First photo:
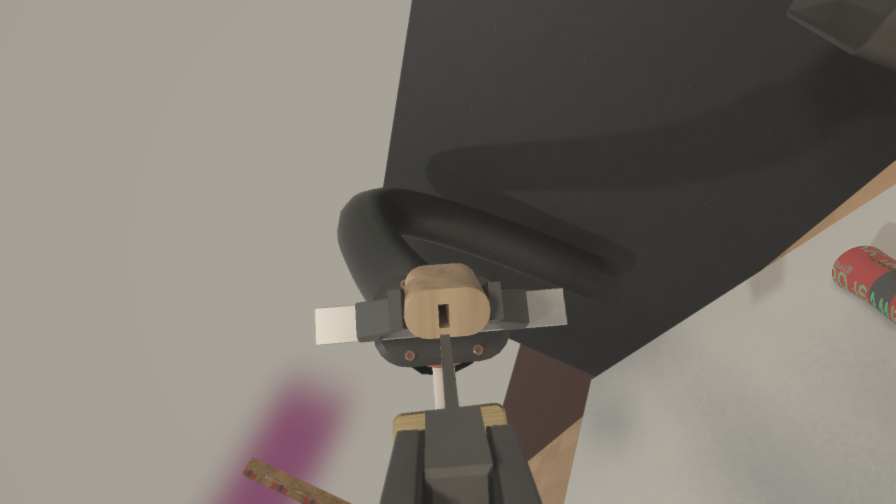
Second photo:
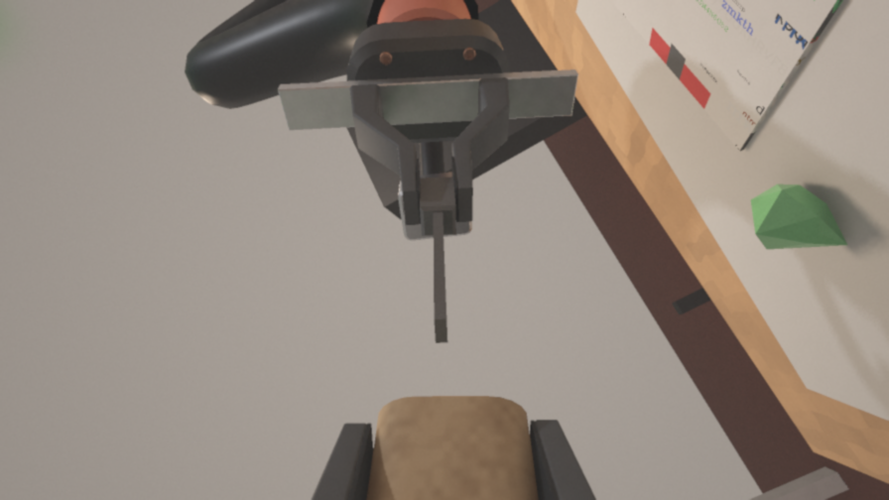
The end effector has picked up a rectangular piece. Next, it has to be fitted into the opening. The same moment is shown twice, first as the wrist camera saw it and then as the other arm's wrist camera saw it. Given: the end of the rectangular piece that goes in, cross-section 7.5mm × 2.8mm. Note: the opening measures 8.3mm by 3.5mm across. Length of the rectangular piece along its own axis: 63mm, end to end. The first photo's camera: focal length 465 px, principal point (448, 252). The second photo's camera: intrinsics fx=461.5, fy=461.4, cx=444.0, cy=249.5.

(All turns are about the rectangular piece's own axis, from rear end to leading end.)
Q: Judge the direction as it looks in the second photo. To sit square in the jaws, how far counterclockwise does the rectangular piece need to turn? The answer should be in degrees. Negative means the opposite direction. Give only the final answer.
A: 0
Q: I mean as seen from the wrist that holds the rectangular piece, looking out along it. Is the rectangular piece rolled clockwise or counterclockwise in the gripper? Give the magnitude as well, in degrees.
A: 0 degrees
